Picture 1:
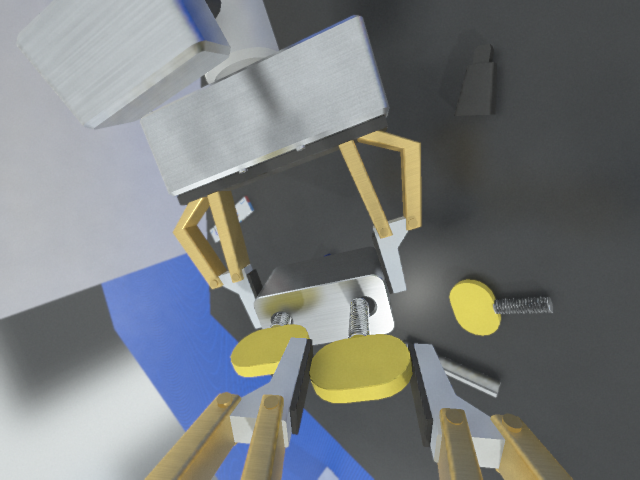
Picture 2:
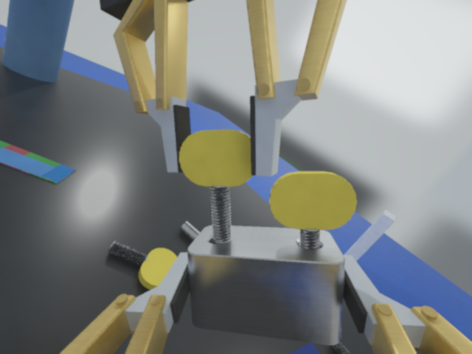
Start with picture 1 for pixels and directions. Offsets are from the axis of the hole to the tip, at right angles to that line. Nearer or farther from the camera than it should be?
nearer
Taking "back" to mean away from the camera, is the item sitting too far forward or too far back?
too far forward
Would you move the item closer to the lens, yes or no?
No
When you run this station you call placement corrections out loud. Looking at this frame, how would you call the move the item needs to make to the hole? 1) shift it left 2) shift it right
2
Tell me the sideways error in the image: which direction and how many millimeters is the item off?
Left, 3 mm
